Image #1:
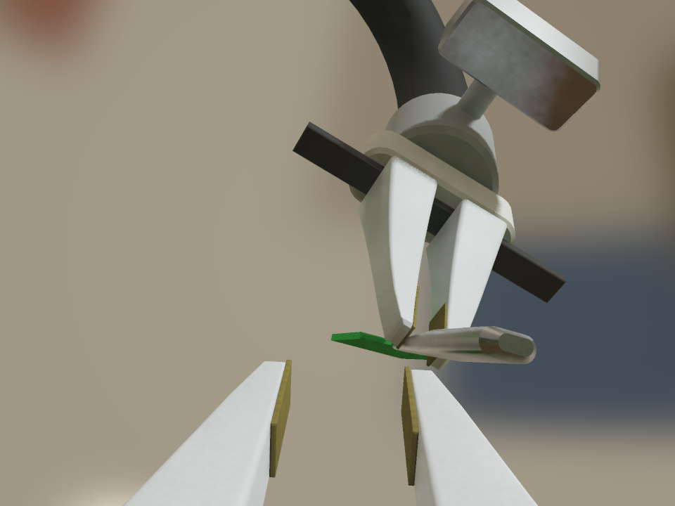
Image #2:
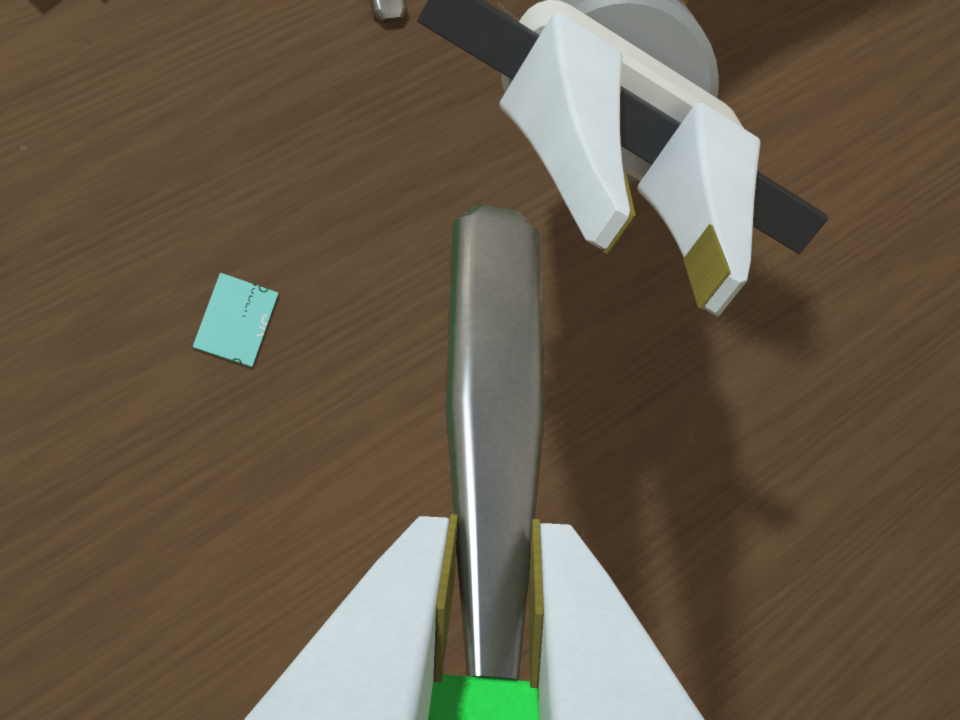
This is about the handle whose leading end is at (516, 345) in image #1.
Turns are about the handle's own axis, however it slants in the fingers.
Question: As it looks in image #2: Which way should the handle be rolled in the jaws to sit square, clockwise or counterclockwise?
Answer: counterclockwise
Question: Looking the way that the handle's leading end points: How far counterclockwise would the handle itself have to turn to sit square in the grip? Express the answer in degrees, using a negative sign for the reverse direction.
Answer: 15
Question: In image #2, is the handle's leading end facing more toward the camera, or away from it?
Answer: away
